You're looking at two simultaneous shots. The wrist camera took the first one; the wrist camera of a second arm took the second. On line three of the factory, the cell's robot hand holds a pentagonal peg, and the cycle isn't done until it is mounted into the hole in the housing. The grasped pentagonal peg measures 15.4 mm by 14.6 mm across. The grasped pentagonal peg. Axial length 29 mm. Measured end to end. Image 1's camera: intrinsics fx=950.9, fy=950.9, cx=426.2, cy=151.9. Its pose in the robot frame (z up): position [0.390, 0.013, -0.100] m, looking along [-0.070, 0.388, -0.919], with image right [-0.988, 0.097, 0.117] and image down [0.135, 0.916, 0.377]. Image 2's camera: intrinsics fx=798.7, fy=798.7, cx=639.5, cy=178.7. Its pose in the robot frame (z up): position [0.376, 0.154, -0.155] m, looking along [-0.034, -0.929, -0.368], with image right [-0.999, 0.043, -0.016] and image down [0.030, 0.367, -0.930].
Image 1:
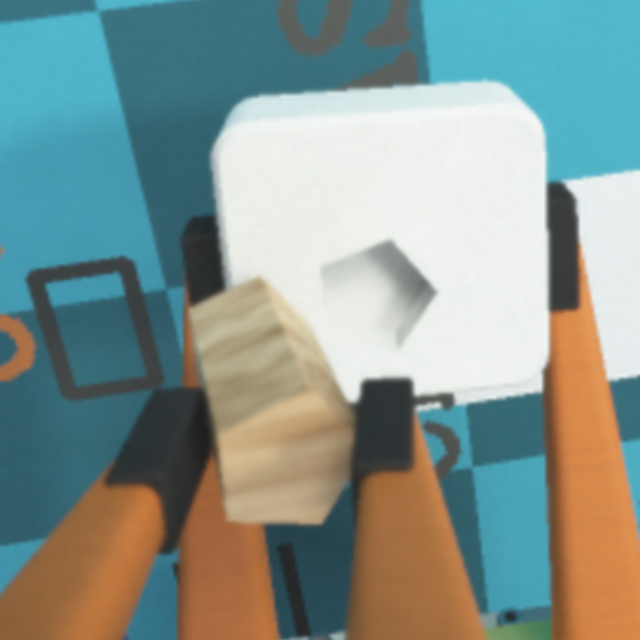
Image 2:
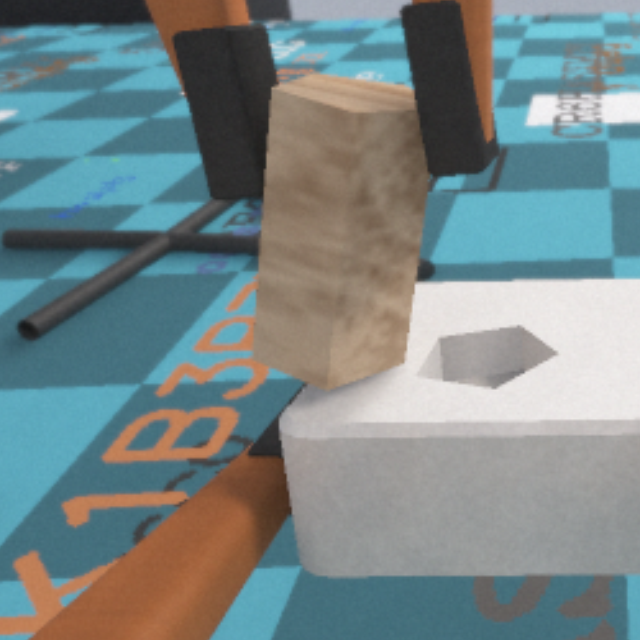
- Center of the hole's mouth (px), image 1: [374, 297]
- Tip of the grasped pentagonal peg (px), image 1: [246, 334]
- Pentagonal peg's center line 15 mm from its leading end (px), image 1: [266, 392]
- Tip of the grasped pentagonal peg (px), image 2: [332, 349]
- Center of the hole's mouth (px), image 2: [486, 354]
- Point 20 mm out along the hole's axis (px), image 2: [472, 183]
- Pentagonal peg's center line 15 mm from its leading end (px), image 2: [345, 223]
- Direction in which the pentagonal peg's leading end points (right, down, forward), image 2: [-0.20, 0.94, 0.27]
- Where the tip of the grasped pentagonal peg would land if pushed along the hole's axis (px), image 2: [334, 367]
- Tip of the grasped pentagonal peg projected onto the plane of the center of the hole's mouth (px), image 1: [247, 326]
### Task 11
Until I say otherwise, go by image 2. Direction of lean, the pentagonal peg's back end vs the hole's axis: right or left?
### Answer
Right
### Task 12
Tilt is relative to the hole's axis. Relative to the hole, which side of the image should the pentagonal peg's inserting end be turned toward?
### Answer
Right
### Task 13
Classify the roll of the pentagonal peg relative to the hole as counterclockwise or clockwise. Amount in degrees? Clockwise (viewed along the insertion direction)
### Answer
0 degrees
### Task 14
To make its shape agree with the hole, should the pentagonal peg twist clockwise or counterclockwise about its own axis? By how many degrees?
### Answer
0 degrees
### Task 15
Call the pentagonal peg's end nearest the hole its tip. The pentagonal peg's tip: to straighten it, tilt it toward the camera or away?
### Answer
Toward, by 6°.
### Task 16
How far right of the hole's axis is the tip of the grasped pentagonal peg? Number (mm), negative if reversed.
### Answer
-16.3
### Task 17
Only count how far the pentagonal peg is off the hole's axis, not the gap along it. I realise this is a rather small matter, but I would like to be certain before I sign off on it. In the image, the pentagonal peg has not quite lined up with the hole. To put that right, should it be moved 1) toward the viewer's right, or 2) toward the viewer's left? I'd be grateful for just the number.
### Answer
1
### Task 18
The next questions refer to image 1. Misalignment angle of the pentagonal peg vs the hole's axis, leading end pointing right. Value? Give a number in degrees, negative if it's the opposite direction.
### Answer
-13
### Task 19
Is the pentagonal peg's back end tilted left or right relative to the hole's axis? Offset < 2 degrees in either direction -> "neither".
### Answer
Right
